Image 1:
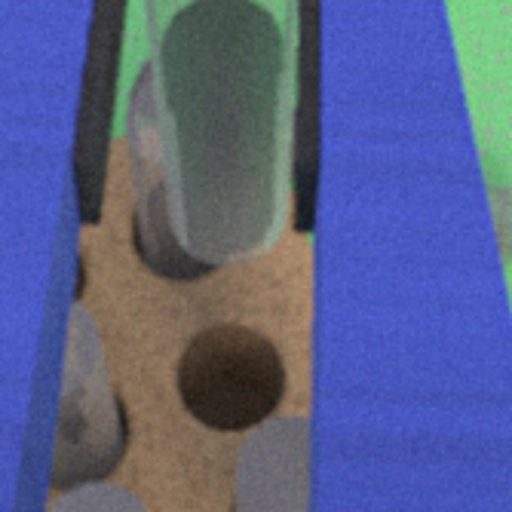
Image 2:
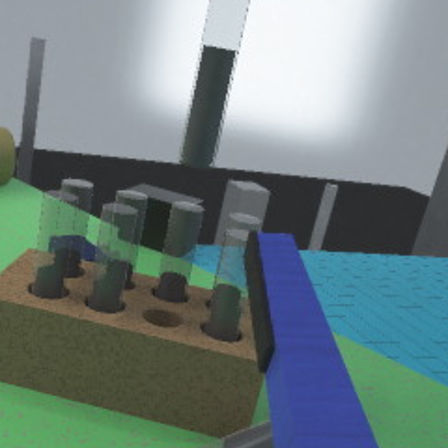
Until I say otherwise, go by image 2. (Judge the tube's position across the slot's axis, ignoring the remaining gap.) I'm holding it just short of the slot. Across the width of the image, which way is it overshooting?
To the right.
